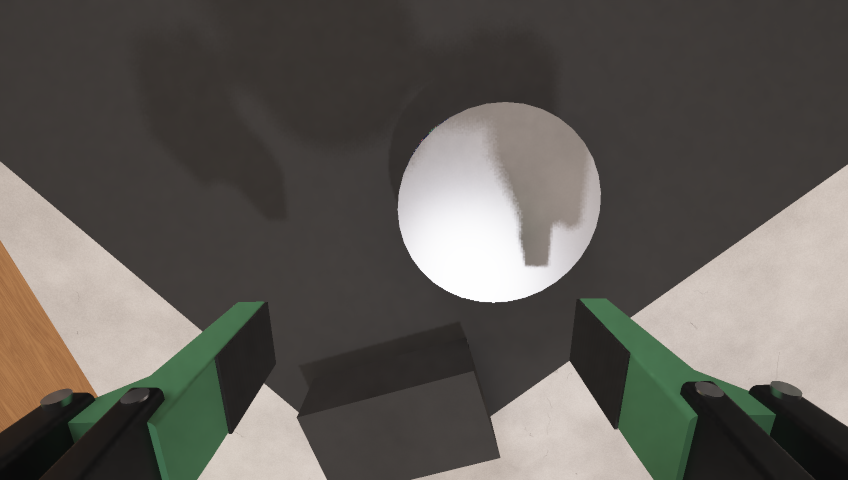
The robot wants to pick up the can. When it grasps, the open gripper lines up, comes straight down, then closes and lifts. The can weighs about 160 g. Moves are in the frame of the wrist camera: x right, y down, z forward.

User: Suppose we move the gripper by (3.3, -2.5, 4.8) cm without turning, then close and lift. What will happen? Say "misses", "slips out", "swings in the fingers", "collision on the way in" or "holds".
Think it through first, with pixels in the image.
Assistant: Open fingertips: (387, 253) and (602, 251)
Their height above the table: 2.6 cm
Way in: clear.
The fingers overlap it by 0.9 cm from their tips.
Width at the pads: 8.1 cm
Once gripped, the pads press on it about 15° from head-on.
Weight: about 160 g
Center of mass: (491, 202), 2.1 cm horizontally from the middle of where it's gripped
The pads can hold that.
Answer: holds

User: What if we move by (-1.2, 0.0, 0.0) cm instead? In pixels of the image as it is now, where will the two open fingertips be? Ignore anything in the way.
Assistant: (236, 333) and (537, 330)

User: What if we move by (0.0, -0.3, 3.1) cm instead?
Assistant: (303, 306) and (542, 303)
